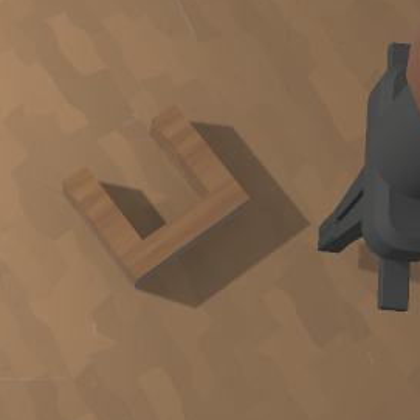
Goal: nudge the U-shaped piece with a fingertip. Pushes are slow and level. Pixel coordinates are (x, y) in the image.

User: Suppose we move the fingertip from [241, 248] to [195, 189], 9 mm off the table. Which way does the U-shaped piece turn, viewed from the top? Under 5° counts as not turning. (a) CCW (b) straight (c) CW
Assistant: a
